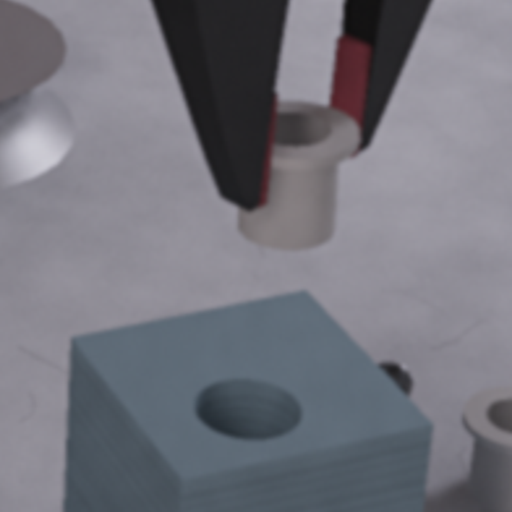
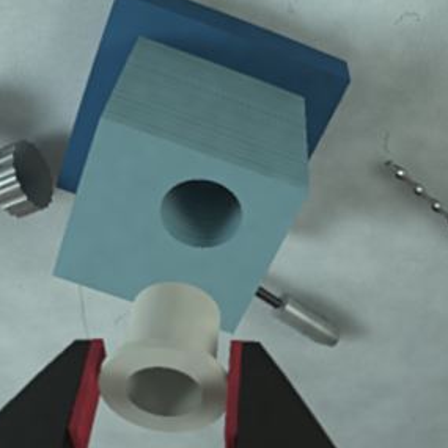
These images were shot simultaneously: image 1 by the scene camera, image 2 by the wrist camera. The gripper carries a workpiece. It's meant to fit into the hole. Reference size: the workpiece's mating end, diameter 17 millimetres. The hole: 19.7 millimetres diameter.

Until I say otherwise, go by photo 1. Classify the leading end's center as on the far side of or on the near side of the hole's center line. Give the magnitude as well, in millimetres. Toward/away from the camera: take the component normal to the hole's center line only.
2 mm to the near side
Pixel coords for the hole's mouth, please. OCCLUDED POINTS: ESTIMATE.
(247, 409)
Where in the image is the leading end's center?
(286, 227)
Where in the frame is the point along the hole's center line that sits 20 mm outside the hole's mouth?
(255, 316)
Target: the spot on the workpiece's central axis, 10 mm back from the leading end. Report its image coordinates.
(288, 176)
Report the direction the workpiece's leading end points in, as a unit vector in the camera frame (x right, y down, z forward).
[0.03, 0.89, 0.45]
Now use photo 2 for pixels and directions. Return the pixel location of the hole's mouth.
(201, 214)
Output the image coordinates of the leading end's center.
(176, 315)
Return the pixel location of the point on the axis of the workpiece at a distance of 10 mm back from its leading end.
(169, 353)
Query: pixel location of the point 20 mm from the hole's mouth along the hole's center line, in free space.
(192, 266)
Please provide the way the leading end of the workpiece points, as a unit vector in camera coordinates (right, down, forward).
[0.02, -0.63, 0.77]
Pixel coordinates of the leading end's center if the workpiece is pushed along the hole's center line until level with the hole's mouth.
(195, 199)
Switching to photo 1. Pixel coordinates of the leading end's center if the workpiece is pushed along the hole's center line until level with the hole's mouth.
(269, 416)
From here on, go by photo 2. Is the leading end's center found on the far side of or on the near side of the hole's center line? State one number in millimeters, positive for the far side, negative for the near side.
-4
